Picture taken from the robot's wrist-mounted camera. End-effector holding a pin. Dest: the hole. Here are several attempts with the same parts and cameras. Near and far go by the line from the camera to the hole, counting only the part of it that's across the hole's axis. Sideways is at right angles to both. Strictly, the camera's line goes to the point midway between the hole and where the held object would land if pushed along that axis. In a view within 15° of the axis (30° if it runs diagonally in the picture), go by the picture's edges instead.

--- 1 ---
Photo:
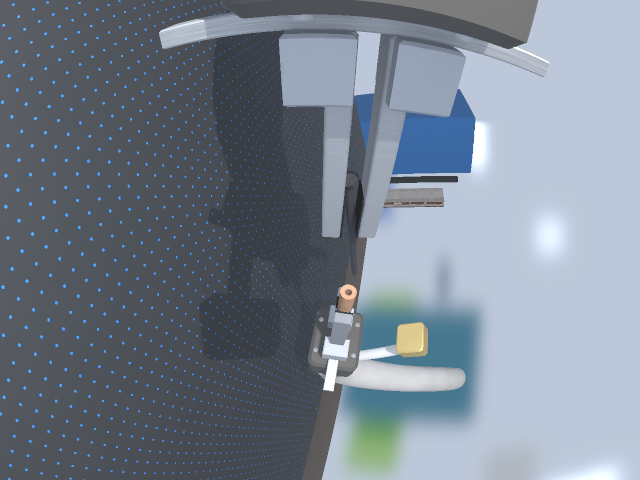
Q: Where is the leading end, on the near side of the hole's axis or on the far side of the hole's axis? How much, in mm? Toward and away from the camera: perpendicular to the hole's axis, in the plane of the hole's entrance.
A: far side, 1 mm

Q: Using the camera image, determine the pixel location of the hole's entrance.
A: (348, 291)

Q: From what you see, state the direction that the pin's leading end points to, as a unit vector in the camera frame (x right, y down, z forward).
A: [0.14, 0.60, 0.79]

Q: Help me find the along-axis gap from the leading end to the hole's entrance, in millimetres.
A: 21 mm

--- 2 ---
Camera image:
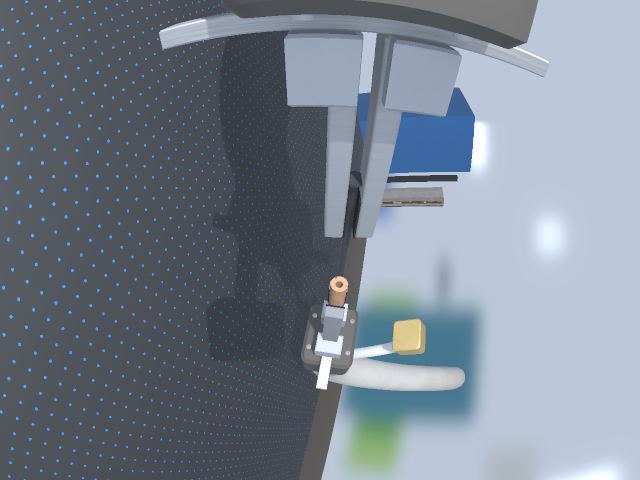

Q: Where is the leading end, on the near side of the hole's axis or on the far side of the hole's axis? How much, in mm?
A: 0 mm

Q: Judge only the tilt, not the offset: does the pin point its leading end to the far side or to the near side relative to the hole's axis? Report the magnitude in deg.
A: 0.0°

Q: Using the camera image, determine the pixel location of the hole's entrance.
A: (339, 284)

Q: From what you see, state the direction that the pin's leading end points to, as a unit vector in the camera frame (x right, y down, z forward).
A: [-0.01, 0.59, 0.80]

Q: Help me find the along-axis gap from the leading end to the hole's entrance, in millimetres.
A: 11 mm

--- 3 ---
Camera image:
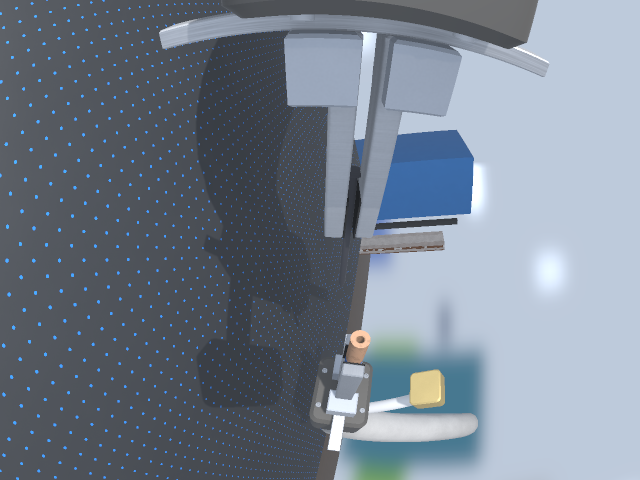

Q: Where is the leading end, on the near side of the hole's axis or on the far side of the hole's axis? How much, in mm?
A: far side, 27 mm

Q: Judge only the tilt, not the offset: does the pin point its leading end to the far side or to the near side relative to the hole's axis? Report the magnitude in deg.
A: 0.0°

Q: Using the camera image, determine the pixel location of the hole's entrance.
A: (360, 339)

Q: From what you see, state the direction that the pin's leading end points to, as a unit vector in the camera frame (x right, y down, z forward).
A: [-0.01, 0.73, 0.69]

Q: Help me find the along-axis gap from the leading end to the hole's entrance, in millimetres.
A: 8 mm

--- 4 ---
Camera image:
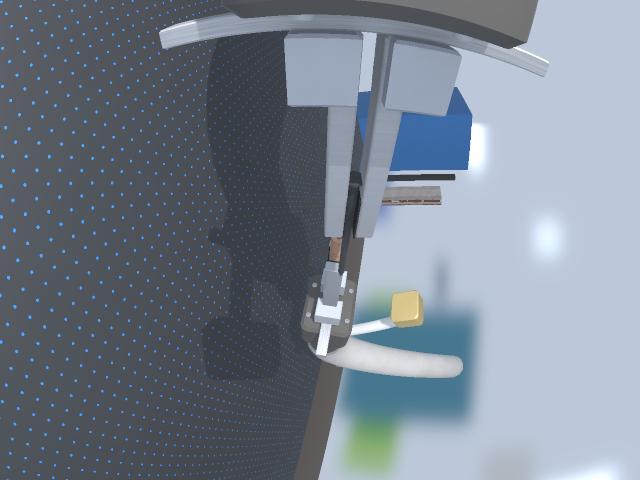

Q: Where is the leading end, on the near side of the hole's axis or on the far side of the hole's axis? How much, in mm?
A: near side, 31 mm

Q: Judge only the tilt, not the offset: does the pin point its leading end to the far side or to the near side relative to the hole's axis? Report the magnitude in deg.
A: far side, 0.3°

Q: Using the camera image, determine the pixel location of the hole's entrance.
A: (339, 236)

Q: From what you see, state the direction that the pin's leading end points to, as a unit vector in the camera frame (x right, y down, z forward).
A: [-0.01, 0.59, 0.80]

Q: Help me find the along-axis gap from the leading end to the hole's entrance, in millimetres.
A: 1 mm

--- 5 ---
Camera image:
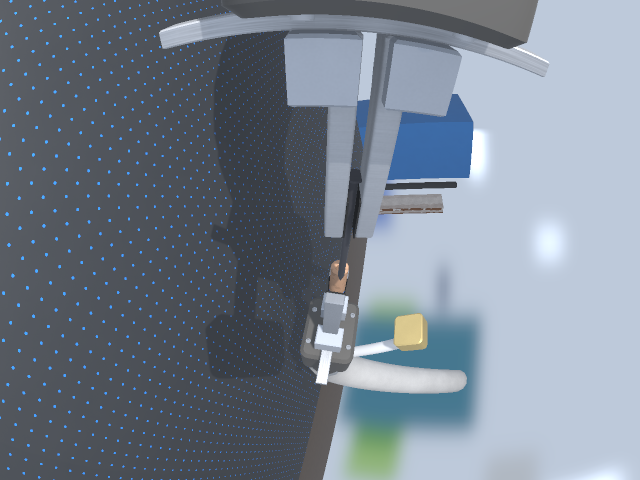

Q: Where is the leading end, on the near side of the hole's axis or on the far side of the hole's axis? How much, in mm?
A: near side, 10 mm

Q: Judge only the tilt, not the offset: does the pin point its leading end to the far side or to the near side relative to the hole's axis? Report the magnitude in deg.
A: near side, 1.9°

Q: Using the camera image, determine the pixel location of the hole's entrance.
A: (339, 267)

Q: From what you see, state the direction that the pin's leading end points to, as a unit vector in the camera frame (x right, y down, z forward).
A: [-0.01, 0.65, 0.76]

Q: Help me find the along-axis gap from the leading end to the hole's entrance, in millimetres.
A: 2 mm

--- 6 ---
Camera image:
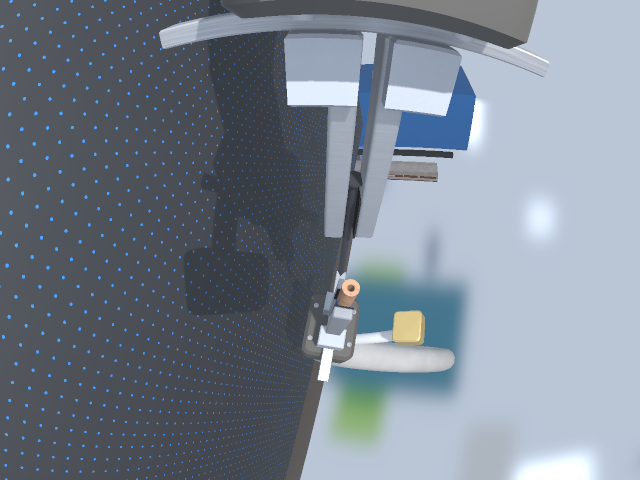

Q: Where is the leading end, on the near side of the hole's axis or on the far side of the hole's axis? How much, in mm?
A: far side, 3 mm

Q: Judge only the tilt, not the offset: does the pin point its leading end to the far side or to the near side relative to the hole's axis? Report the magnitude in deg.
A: near side, 5.2°

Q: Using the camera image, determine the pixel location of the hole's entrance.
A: (351, 287)

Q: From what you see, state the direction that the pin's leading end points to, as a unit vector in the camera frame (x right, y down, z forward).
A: [-0.01, 0.59, 0.80]

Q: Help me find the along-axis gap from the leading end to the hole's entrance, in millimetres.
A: 4 mm
